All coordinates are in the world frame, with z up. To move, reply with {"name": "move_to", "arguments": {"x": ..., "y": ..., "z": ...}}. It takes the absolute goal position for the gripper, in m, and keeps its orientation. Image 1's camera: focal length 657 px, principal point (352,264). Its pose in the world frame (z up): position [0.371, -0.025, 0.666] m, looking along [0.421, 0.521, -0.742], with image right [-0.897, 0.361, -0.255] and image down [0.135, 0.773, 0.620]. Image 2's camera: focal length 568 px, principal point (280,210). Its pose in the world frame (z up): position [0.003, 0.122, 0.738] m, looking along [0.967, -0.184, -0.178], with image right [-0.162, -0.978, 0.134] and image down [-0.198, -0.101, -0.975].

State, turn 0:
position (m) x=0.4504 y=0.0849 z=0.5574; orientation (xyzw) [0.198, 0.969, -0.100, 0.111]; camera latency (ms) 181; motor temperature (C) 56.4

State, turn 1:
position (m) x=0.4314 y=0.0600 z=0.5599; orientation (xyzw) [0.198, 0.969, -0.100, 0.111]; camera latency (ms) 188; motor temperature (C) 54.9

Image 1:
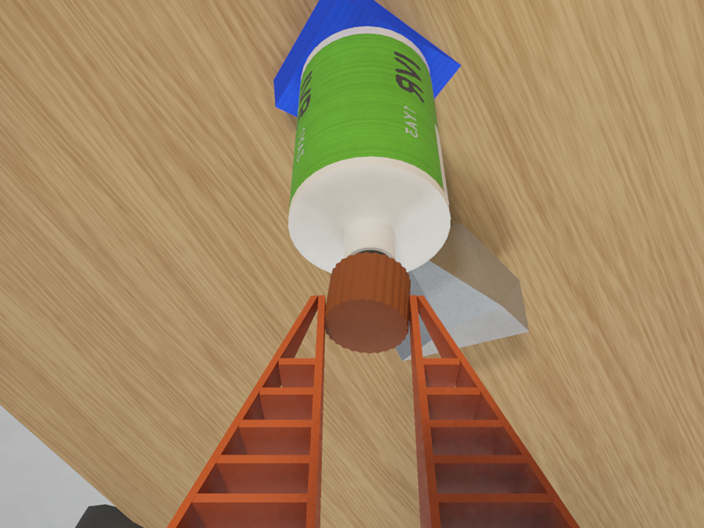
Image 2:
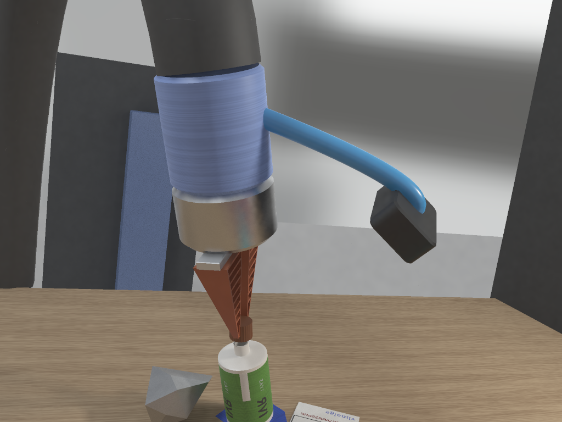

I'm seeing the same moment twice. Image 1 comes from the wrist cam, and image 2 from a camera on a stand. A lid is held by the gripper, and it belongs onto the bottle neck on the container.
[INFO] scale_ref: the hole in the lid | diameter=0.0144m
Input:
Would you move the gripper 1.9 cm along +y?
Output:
{"name": "move_to", "arguments": {"x": 0.4314, "y": 0.0790, "z": 0.5599}}
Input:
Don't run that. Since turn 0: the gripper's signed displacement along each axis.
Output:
x=-0.0190 y=-0.0249 z=0.0025
